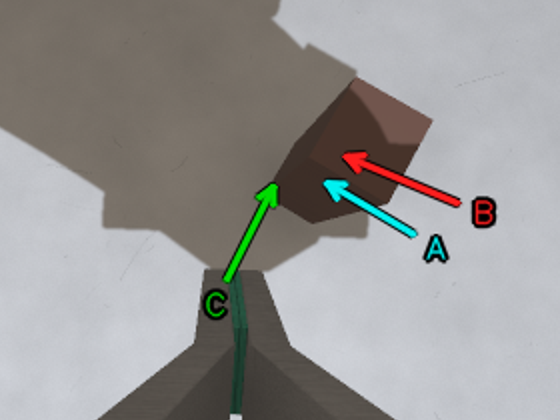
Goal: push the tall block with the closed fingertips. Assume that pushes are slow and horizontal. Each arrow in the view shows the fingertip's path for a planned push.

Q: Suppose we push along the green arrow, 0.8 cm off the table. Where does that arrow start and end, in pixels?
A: From (226, 279) to (273, 186)

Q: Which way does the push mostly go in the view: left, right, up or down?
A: up

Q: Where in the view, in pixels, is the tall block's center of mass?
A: (329, 166)

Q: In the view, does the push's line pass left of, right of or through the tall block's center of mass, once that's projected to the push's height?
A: Left of it

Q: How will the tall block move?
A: It slides, and turns clockwise by about 25° (seen from above).
